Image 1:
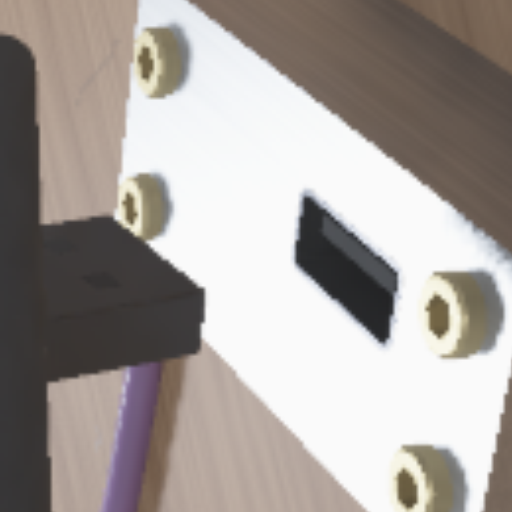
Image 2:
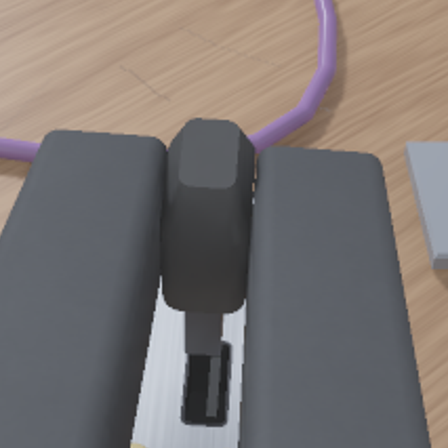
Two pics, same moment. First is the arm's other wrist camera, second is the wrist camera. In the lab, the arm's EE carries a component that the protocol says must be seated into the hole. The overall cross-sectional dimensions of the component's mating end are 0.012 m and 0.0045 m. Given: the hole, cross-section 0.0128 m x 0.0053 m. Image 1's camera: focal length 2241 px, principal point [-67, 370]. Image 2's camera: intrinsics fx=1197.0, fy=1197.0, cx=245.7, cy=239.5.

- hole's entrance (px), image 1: [345, 267]
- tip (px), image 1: [155, 281]
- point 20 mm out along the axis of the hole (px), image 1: [55, 297]
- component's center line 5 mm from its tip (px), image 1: [86, 294]
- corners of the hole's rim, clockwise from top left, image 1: [304, 190], [401, 273], [387, 349], [293, 262]
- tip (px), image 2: [206, 313]
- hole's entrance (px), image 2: [207, 382]
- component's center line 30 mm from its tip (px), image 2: [209, 167]
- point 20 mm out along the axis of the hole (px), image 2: [211, 287]
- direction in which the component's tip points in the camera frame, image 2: [-0.04, 0.56, 0.83]
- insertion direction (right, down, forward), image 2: [-0.05, 0.66, 0.75]
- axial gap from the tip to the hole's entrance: 12 mm
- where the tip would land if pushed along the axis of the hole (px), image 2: [203, 370]
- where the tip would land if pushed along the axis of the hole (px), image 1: [330, 264]
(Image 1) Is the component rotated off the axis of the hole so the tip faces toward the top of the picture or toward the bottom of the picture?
up
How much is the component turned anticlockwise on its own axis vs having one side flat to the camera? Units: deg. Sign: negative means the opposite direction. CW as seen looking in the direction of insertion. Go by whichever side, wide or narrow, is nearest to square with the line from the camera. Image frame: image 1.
-30
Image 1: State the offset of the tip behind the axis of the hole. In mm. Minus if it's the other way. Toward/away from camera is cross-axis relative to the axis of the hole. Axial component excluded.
2
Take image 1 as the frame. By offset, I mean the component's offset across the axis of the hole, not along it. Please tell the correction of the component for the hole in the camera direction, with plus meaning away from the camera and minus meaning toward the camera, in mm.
-2 mm
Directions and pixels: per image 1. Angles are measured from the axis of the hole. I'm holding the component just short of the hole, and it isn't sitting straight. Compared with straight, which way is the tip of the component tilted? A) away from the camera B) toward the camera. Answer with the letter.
A
